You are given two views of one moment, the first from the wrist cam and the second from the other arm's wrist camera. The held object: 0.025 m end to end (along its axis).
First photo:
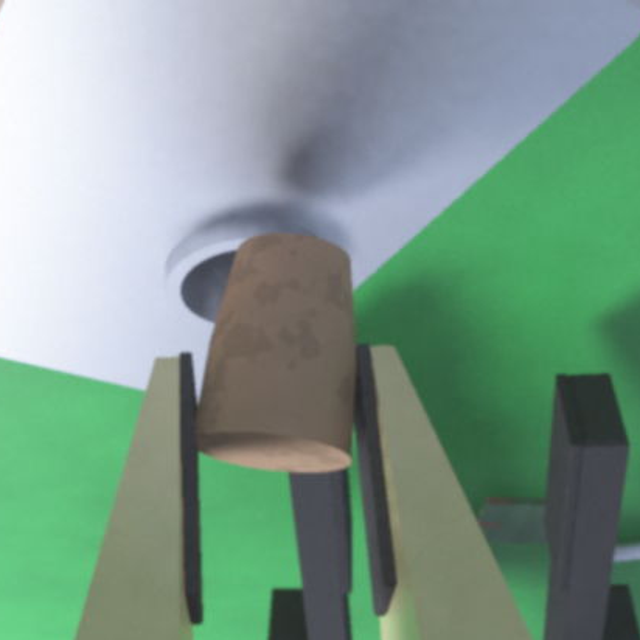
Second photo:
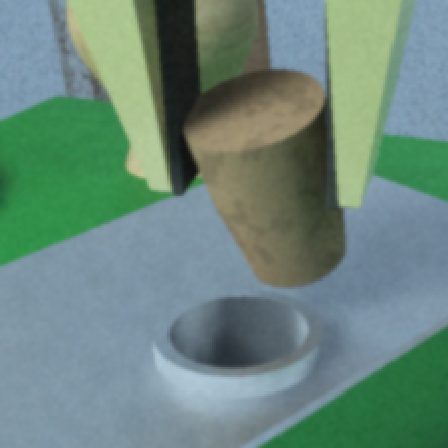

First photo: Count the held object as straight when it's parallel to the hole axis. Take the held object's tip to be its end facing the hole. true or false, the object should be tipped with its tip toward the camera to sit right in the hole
false
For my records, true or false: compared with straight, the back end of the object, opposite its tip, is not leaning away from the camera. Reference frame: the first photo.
False
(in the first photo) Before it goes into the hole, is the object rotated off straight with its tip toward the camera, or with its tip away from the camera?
It's rotated with its tip toward the camera.
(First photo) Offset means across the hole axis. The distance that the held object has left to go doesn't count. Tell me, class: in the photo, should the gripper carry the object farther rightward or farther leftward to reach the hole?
It should carry it farther leftward.
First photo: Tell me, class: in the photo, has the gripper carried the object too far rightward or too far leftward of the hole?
It has carried it too far rightward.
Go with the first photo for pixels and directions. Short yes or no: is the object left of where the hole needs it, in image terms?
No
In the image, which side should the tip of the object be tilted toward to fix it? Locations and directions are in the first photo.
Left
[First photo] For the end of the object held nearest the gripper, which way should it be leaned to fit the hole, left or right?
right
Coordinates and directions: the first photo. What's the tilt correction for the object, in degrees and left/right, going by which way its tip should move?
10° left
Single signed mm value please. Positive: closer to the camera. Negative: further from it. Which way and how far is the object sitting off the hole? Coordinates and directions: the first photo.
13.4
